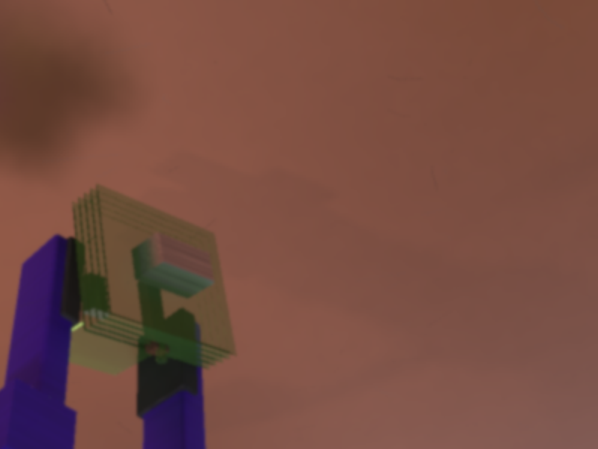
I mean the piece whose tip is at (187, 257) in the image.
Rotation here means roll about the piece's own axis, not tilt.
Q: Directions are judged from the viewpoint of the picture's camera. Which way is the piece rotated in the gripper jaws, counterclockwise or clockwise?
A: counterclockwise

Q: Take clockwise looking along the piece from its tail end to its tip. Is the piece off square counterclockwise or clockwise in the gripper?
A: clockwise

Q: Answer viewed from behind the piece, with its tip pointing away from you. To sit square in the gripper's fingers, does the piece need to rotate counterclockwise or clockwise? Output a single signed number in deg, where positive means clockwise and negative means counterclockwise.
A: -15
